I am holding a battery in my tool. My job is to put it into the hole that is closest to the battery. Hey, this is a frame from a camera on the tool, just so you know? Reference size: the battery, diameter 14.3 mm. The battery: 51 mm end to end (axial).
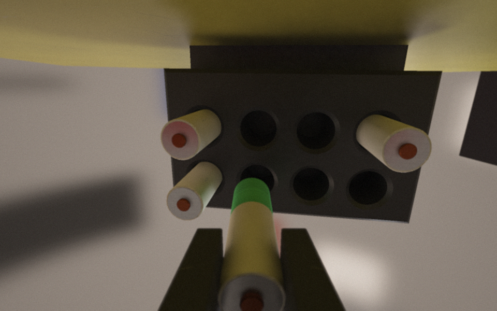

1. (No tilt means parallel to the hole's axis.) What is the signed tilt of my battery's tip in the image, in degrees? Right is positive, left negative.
-7°
